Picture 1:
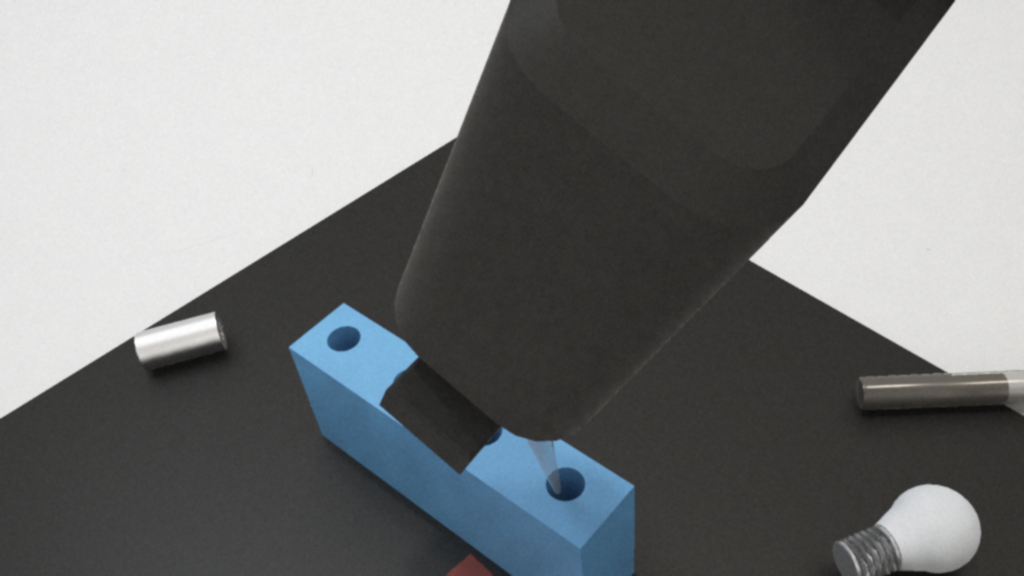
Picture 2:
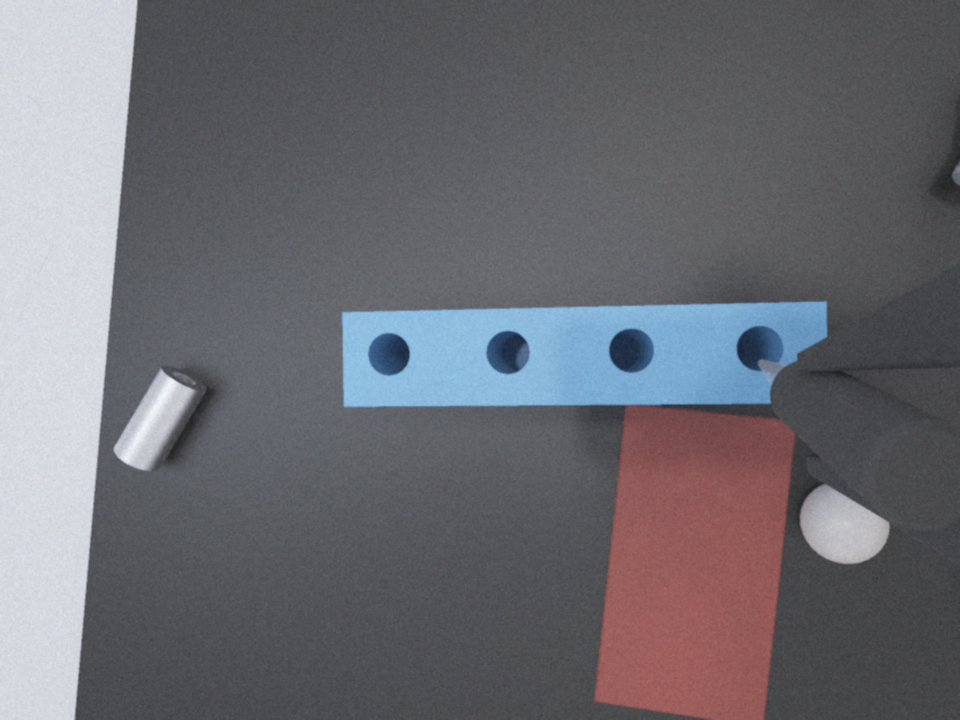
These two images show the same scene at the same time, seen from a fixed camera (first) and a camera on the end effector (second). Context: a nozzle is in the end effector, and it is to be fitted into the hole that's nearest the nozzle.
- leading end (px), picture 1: (557, 490)
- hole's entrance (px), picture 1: (565, 484)
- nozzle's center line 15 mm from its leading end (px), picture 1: (548, 462)
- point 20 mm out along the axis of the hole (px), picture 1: (561, 441)
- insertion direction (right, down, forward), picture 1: [0.08, 0.70, 0.71]
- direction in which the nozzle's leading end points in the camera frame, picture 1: [0.20, 0.64, 0.74]
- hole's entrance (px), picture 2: (759, 348)
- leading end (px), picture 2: (761, 363)
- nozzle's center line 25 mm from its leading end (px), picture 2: (785, 379)
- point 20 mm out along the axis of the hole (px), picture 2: (782, 347)
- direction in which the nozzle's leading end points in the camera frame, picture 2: [0.16, -0.13, 0.98]
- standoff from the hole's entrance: 1 mm
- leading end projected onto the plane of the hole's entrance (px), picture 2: (760, 363)
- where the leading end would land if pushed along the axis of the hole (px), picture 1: (558, 493)
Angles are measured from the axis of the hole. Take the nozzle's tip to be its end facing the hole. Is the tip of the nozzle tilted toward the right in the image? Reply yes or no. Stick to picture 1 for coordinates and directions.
yes
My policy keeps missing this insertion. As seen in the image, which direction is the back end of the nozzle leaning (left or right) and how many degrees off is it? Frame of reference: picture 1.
Left, 7 degrees
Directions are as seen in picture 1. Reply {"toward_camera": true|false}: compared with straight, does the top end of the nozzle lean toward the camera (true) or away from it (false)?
{"toward_camera": true}
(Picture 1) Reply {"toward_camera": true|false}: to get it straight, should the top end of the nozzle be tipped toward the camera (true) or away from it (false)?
{"toward_camera": false}
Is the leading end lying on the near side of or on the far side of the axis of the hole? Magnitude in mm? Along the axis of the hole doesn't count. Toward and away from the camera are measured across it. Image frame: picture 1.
3 mm to the near side
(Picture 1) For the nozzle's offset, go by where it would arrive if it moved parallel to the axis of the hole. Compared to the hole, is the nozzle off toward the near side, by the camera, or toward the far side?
Toward the near side, 3 mm.
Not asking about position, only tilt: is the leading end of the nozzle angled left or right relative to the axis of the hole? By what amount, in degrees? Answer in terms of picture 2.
3° right
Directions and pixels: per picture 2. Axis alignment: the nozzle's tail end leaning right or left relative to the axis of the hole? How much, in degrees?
3° left
